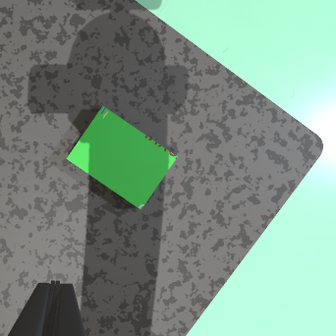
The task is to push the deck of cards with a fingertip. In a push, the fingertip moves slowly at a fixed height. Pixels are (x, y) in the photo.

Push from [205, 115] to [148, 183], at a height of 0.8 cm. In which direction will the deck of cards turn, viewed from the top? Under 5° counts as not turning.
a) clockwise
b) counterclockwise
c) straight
a
